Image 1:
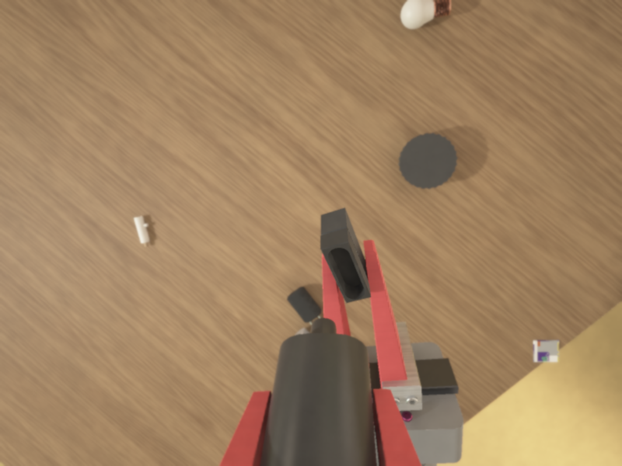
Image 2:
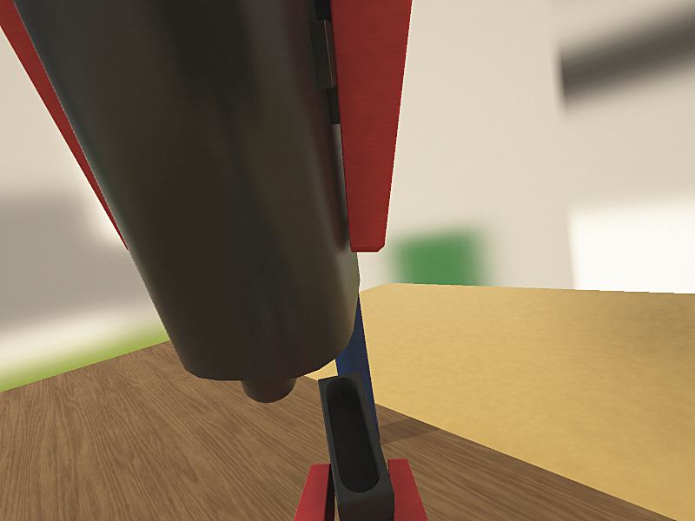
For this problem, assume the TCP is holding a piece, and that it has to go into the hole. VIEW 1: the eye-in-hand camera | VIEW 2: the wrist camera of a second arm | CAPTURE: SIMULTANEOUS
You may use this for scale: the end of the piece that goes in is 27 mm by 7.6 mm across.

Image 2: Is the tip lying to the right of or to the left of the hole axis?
left
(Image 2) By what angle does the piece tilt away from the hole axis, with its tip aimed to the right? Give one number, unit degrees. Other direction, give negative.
2
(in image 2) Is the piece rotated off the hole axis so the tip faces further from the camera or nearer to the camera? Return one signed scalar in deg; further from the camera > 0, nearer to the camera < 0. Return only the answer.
-1
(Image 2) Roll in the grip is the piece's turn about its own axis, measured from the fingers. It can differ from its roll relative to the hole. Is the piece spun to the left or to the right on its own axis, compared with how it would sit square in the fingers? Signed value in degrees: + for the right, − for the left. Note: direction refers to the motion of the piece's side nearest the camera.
0
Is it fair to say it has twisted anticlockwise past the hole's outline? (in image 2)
No
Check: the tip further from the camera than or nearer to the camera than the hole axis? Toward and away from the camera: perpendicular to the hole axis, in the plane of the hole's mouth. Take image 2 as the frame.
nearer
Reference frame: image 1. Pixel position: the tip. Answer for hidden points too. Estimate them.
(325, 344)
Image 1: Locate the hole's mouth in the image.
(347, 275)
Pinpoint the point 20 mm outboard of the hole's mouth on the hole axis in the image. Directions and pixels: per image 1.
(350, 316)
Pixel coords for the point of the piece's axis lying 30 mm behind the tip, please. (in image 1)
(321, 449)
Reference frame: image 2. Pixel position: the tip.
(287, 340)
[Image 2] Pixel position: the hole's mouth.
(350, 426)
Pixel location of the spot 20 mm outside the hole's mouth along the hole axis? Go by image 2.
(342, 358)
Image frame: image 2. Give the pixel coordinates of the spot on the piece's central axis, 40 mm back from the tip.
(221, 85)
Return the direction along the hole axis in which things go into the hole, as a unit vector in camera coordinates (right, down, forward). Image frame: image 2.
[0.07, 0.86, 0.50]
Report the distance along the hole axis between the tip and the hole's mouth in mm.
27.8 mm
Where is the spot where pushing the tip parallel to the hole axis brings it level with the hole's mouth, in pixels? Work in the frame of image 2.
(308, 440)
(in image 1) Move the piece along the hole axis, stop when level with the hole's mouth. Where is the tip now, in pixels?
(325, 282)
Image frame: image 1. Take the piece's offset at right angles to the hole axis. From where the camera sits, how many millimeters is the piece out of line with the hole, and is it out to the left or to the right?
8.4 mm, to the left
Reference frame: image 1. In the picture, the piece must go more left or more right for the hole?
More right
